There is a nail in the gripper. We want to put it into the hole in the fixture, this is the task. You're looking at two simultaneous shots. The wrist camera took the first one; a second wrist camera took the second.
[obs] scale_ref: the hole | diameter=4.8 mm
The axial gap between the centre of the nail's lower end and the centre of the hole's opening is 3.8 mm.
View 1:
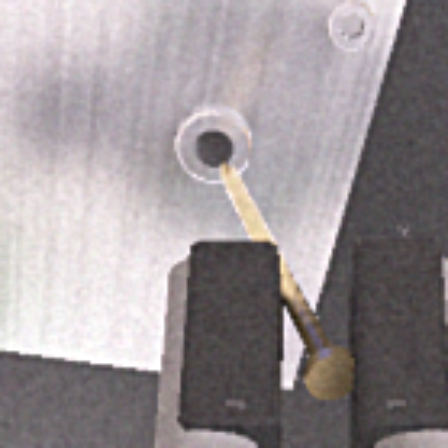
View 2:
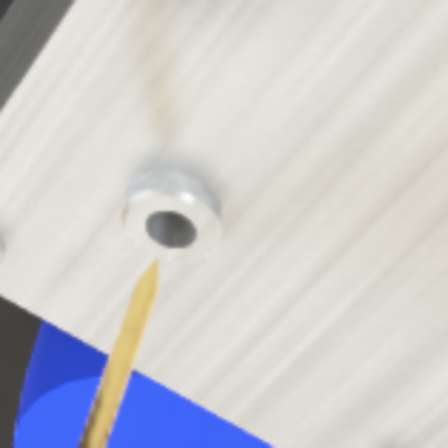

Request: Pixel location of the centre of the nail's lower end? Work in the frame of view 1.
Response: [223, 164]
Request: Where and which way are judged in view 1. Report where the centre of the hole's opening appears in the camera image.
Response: [214, 148]
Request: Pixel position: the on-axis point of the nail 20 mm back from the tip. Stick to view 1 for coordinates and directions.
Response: [263, 241]
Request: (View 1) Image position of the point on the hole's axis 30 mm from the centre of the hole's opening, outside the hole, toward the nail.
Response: [212, 277]
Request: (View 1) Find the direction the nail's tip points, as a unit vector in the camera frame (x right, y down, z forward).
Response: [-0.29, -0.58, 0.76]
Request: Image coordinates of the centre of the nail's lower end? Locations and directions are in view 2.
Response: [156, 260]
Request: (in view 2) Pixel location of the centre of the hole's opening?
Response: [170, 229]
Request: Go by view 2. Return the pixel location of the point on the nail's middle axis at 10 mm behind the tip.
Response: [122, 357]
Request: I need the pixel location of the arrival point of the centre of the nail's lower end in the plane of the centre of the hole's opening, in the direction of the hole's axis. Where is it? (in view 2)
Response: [160, 223]
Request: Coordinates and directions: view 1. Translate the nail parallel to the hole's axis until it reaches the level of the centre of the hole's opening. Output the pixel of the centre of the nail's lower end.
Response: [223, 151]
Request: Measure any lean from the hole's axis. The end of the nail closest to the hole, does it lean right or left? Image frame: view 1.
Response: It leans left.
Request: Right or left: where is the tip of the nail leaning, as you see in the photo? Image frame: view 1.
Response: left
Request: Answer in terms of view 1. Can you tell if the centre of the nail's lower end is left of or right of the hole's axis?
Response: right
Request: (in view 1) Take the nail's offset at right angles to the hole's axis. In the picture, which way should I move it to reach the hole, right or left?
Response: left
